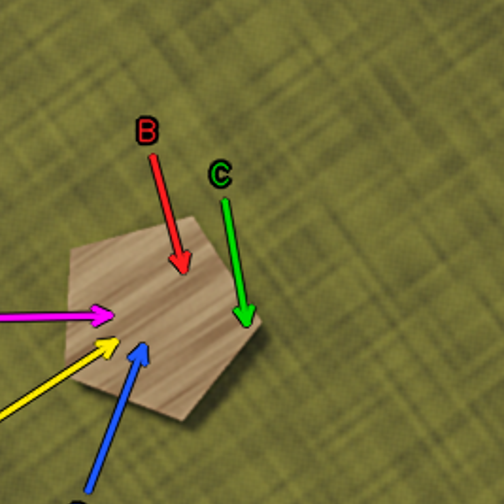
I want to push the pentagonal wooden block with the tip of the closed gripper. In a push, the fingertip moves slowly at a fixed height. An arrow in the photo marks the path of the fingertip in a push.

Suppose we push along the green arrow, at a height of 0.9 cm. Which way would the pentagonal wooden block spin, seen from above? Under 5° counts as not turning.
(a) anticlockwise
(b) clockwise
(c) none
b
